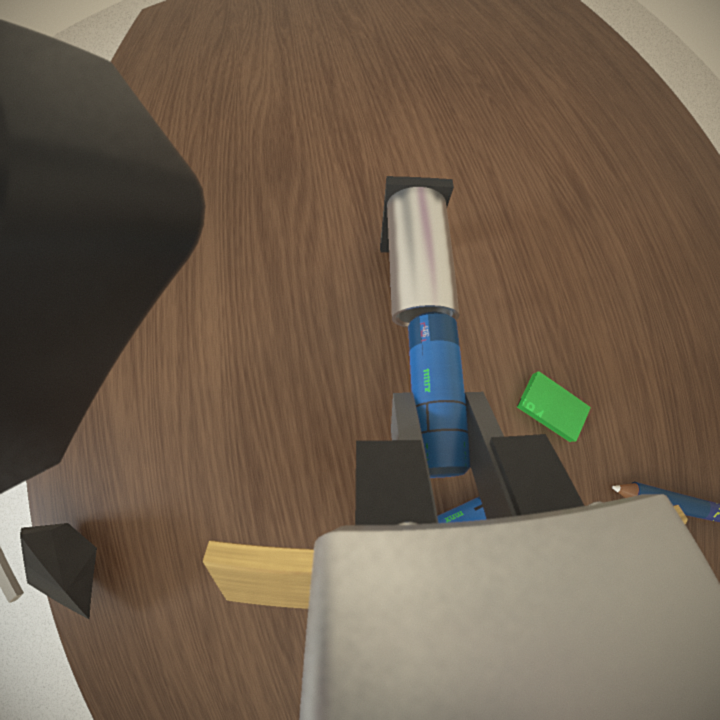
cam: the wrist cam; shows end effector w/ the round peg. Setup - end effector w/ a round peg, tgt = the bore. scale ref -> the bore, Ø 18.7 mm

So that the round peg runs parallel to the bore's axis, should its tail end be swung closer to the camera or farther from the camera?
farther
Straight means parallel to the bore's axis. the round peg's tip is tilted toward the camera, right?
no
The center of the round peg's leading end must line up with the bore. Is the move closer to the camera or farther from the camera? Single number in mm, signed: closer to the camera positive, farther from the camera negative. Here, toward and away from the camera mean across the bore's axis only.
+1
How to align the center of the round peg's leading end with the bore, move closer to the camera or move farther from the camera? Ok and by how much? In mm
closer, 1 mm
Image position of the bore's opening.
(425, 317)
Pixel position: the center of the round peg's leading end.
(432, 321)
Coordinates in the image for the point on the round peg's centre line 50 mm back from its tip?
(442, 472)
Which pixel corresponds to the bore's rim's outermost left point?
(398, 319)
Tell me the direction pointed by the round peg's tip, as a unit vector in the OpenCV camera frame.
[0.00, -0.92, 0.39]
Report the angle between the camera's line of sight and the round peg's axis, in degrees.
61.9 degrees
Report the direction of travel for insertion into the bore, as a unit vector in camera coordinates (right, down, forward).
[0.00, -0.97, 0.24]
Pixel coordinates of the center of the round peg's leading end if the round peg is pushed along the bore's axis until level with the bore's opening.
(431, 318)
